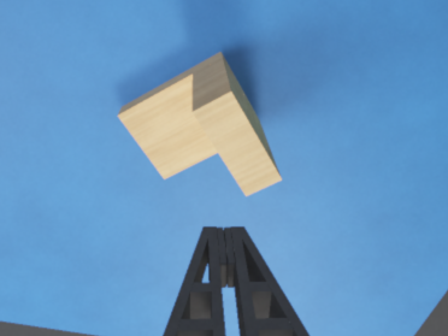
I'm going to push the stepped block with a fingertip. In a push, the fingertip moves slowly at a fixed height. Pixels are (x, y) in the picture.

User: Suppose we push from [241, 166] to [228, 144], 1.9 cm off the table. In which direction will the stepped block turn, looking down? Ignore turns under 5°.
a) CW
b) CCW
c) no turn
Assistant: c
